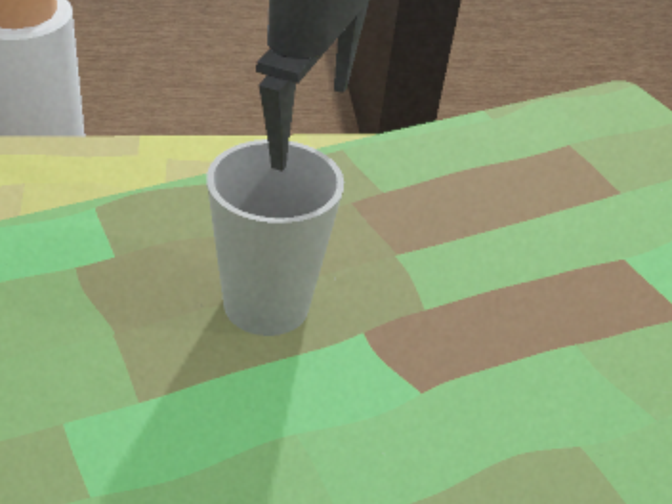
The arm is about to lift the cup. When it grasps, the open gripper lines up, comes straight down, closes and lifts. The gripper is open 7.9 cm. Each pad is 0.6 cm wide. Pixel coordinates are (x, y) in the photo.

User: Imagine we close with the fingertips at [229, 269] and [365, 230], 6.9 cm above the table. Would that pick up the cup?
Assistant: No
